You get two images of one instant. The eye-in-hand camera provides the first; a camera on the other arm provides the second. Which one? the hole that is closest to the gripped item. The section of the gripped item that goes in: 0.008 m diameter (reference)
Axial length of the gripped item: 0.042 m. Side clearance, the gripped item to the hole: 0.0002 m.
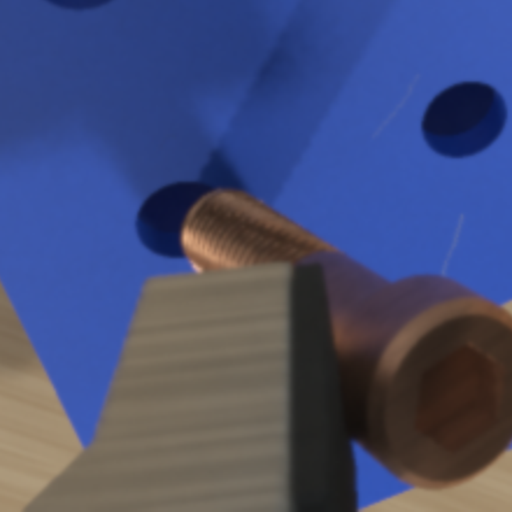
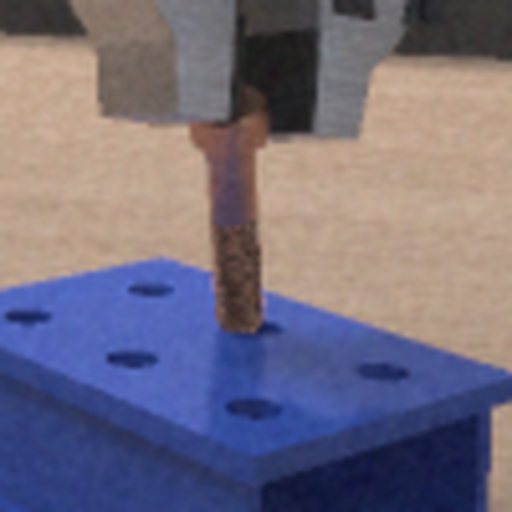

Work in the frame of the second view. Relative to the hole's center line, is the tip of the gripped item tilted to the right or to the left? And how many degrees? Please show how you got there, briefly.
Tip at [239, 319]
30 mm back along its center line: [231, 166]
If it were straight, that would be at [244, 137]
The difference has a component of 12.2 px to the left
At about 6.27 px/mm, that's 12.2 / 6.27 = 1.9 mm
Its rear end leans asin(1.9 / 30) = 4° that way, so its tip points to the right
So: right, 4°
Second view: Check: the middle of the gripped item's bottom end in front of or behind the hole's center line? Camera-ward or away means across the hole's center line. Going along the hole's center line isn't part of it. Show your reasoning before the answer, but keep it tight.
The second view: tip at [239, 319], hole at [258, 328]
The first view: tip at [222, 230], hole at [182, 220]
Let g be the gap along the axis, d the offset away from the second view's camera, and s the offset to the right in the second view
s ≈ -3.2 mm
In the second view it looks 1.2 mm out along the axis: 0.96 g + 0.29 d = 1.2
In the first view it looks 3.2 mm across the axis (right is positive): -0.57 d - 0.82 s = 3.2
Solving: g = 1.6 mm, d = -1.0 mm
So: in front
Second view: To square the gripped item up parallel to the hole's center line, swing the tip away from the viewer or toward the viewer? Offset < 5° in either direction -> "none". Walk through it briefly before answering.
If it were straight, the gripped item would be seen about 73° from end-on
It's seen about 51° from end-on
Its rear end leans 73 - 51 = 22° toward the viewer, so its tip points away from the viewer
So: toward
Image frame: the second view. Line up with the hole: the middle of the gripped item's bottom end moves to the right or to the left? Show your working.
Tip at [239, 319], hole at [258, 328]
Gap along the axis ≈ 1.6 mm
Pushed straight in, it lands at [239, 329]
Its miss has a component of 19.3 px to the left
Scale that way ≈ 6.12 px/mm
Offset = 19.3 / 6.12 = 3.2 mm
So: right
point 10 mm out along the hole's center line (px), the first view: [195, 289]
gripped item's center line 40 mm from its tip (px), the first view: [444, 386]
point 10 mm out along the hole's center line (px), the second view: [260, 267]
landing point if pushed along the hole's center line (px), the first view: [220, 220]
